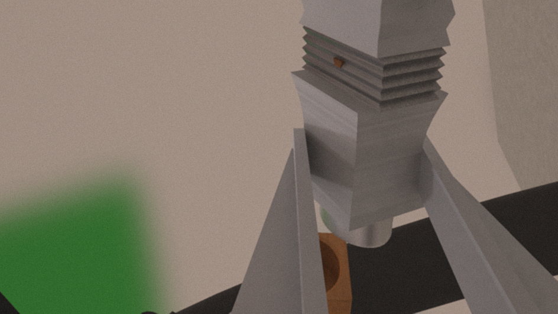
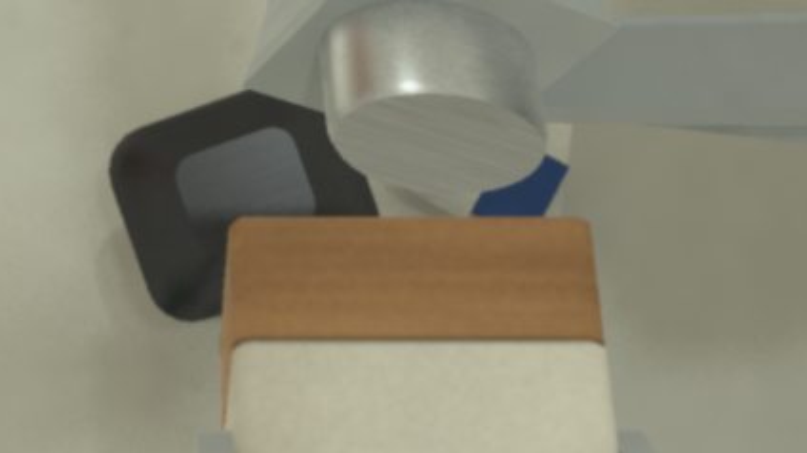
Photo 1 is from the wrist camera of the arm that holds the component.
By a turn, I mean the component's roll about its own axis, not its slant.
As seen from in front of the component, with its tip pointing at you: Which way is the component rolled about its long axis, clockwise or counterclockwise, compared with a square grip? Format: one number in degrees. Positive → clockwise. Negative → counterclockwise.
27
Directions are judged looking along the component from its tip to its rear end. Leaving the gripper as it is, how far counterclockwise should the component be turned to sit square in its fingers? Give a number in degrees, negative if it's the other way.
27
